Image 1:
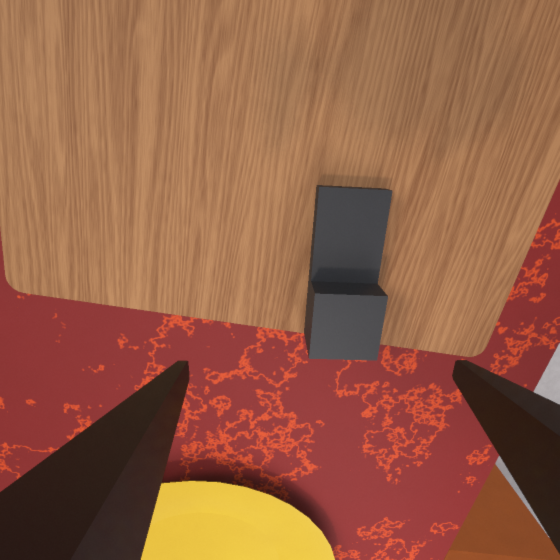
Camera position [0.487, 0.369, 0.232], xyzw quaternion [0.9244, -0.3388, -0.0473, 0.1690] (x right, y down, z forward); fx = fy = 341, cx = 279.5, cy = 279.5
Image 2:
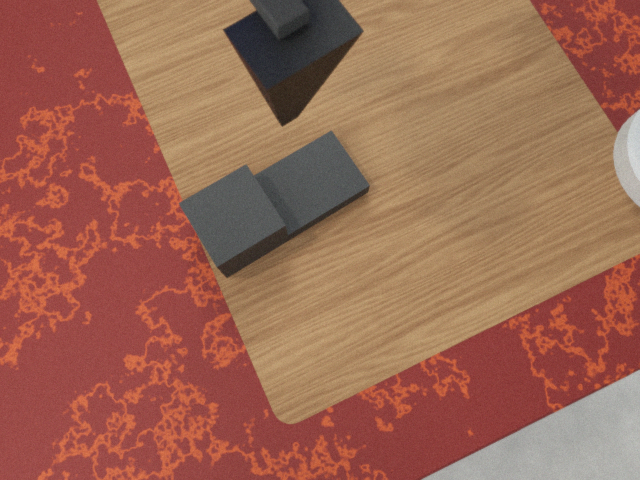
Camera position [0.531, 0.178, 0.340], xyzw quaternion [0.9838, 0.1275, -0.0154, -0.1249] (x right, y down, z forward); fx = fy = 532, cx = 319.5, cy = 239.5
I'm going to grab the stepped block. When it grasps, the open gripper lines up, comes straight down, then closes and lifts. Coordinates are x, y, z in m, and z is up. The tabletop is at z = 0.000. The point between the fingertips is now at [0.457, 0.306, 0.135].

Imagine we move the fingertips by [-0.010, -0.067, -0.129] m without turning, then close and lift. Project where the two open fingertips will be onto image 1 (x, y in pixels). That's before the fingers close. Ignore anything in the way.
[282, 331] and [400, 331]

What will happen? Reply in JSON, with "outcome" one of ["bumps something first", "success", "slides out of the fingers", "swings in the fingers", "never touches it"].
{"outcome": "success"}

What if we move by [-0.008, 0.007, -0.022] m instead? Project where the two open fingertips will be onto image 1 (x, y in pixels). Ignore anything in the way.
[173, 334] and [399, 334]

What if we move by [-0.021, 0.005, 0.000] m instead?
[134, 394] and [393, 393]
